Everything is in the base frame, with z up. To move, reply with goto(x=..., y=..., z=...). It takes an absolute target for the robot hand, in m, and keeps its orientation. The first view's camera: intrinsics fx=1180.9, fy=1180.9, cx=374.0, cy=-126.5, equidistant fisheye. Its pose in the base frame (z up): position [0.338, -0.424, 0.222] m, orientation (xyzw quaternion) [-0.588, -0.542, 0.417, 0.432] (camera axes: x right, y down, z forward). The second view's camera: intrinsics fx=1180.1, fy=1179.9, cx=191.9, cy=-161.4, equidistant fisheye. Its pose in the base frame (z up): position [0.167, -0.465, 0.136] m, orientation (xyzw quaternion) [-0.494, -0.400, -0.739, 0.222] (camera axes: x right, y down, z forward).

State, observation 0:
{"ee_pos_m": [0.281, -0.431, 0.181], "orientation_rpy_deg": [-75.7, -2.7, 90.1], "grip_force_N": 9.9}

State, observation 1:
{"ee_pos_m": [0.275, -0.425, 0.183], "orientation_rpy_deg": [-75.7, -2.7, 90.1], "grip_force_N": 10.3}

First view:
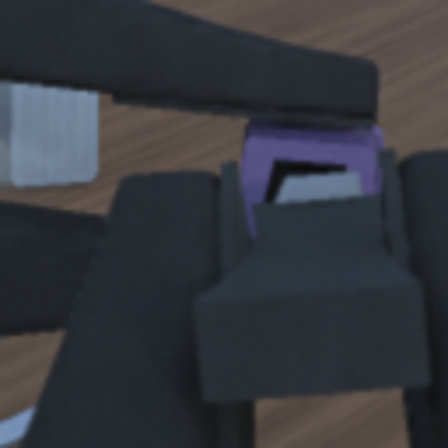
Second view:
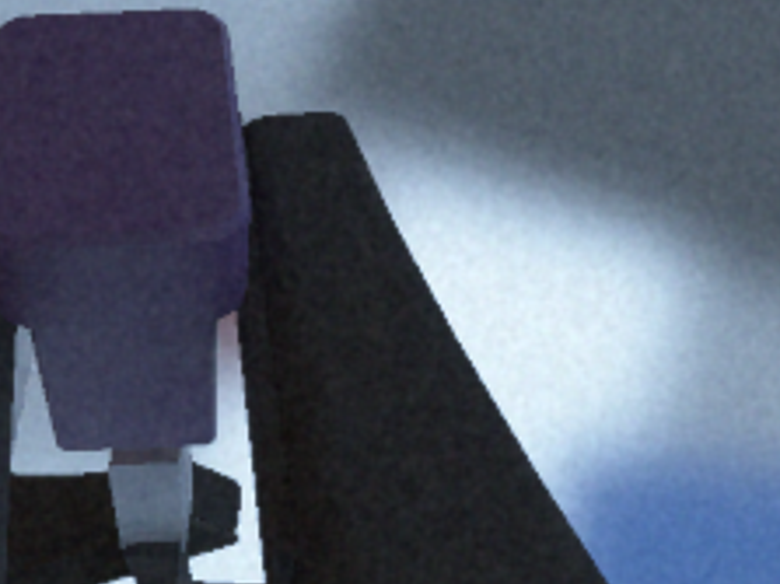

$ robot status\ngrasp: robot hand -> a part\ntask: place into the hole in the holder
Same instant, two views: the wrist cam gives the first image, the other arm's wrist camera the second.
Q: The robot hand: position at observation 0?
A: [0.281, -0.431, 0.181]
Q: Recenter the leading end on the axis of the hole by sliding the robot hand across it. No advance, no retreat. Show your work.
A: Now at [0.275, -0.425, 0.183]
Move by [0.000, -0.002, 0.000]
x: 0.275 + 0.000 = 0.275
y: -0.425 - 0.002 = -0.427
z: 0.183 + 0.000 = 0.183
Final answer: goto(x=0.275, y=-0.427, z=0.183)
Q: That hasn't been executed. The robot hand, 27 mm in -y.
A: goto(x=0.275, y=-0.452, z=0.183)
